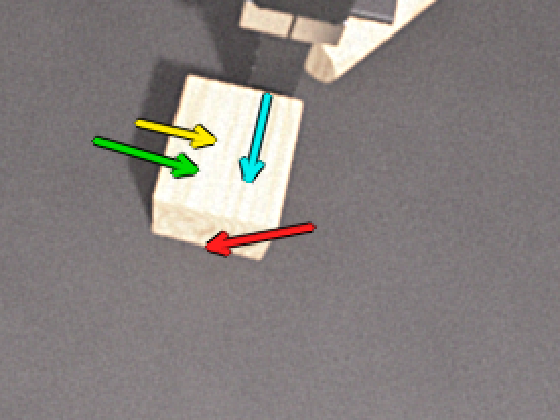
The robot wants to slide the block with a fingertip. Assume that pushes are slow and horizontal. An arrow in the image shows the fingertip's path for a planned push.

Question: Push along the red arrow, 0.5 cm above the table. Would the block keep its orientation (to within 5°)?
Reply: No.
